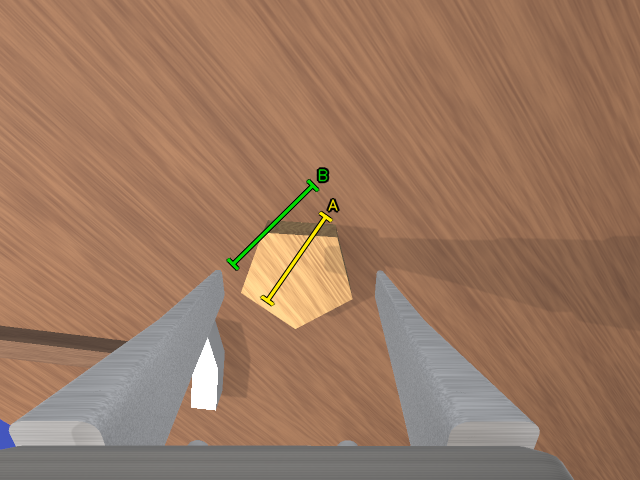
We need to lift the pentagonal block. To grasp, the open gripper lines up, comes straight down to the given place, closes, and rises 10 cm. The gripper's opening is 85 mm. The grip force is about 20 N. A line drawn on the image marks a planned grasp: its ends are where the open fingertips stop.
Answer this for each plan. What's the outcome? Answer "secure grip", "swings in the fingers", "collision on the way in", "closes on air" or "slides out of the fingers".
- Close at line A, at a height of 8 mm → secure grip
